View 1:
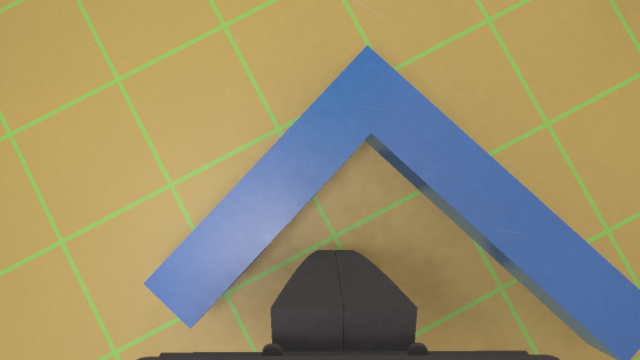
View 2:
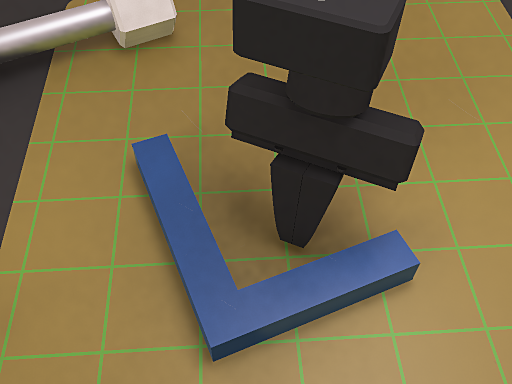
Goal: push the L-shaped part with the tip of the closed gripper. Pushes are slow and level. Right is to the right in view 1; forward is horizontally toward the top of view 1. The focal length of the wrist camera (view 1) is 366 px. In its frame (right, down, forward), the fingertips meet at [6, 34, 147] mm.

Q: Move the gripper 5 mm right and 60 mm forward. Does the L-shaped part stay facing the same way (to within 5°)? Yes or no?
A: No

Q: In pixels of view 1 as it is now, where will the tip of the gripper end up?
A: [346, 116]

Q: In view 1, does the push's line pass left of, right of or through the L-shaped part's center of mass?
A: Left of it
